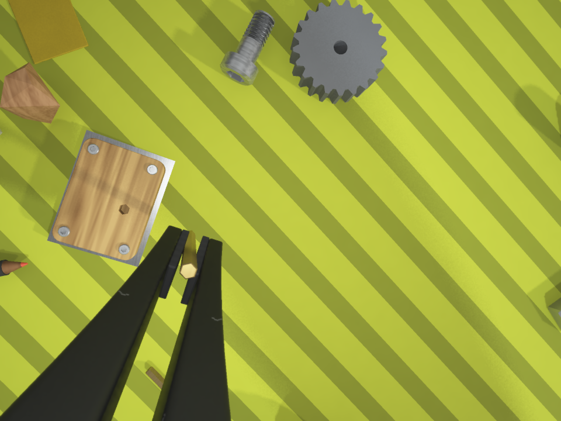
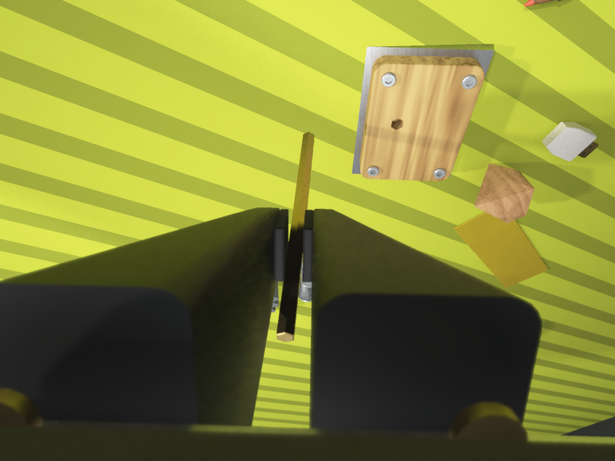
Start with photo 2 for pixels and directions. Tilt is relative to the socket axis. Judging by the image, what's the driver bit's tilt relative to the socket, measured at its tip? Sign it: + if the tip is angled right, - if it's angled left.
2°

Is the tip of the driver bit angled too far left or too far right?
Too far right

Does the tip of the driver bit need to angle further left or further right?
Further left

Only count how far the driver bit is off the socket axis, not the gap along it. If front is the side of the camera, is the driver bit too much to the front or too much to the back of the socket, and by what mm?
Too much to the front, 6.4 mm.

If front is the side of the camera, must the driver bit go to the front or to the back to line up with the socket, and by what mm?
To the back, 6.4 mm.

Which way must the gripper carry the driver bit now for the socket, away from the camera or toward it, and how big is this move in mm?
Away from the camera, 6.4 mm.

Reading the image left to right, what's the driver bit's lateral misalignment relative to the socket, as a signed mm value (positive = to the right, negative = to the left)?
-34.3 mm

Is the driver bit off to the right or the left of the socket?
It's off to the left.
